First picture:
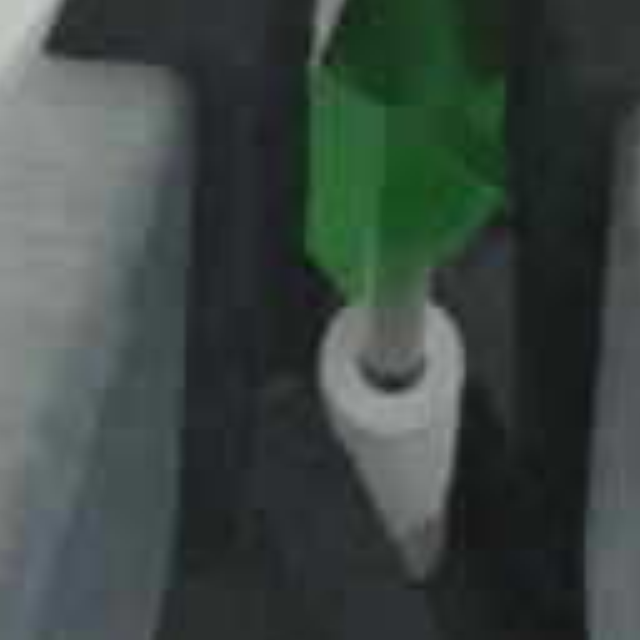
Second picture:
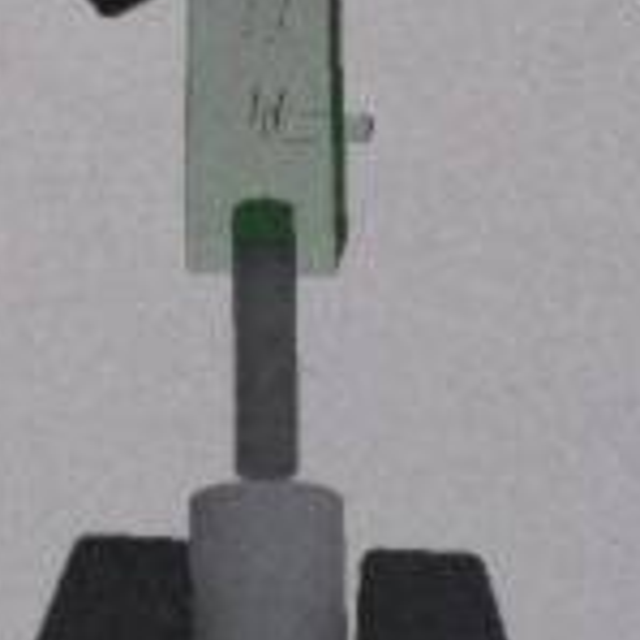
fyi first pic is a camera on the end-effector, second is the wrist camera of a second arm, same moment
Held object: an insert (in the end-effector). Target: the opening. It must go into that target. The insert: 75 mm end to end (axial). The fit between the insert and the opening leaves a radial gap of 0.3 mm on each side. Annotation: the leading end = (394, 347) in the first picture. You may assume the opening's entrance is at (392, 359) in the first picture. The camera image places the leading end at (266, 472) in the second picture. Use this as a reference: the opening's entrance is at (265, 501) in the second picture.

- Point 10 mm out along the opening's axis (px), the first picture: (397, 278)
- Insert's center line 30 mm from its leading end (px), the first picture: (410, 68)
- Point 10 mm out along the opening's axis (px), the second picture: (264, 334)
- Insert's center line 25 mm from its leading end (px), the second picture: (262, 81)
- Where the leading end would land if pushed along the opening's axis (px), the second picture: (266, 501)
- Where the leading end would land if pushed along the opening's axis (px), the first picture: (393, 360)
